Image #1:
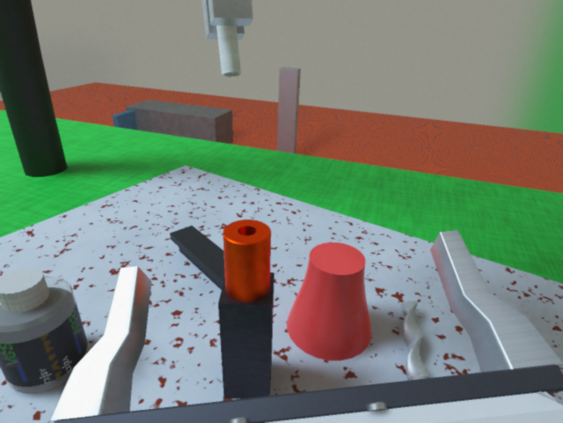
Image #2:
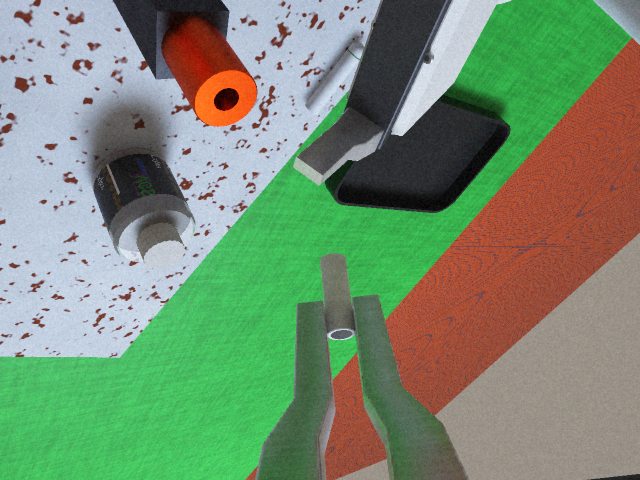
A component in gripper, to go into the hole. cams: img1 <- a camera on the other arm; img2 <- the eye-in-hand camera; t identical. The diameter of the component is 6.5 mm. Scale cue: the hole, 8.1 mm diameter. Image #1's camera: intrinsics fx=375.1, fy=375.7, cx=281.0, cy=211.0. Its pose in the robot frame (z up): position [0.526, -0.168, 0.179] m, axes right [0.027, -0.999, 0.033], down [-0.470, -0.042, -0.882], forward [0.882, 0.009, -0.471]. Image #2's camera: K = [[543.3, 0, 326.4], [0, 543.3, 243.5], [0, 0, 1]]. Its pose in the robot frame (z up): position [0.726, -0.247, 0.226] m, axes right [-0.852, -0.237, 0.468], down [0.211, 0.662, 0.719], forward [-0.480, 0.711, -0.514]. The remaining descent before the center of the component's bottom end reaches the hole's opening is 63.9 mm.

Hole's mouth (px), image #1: (247, 230)
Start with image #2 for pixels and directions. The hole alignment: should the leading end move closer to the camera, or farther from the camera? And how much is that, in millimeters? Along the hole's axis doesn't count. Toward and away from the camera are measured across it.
Closer, 6 mm
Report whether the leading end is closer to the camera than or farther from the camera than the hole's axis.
Farther
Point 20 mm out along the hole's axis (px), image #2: (252, 140)
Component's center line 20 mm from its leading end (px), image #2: (341, 333)
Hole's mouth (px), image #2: (226, 99)
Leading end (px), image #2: (332, 260)
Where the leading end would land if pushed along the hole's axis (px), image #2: (236, 110)
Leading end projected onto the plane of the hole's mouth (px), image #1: (236, 234)
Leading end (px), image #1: (231, 74)
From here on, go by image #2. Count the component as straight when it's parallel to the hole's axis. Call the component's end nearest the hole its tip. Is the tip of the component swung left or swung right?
It's swung right.
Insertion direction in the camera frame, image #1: [-0.03, 0.88, 0.47]
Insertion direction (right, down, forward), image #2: [-0.47, -0.72, 0.51]
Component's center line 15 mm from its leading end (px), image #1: (226, 28)
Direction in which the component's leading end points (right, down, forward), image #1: [0.09, 0.99, 0.11]
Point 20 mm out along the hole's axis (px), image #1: (246, 188)
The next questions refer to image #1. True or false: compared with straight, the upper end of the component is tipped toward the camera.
False
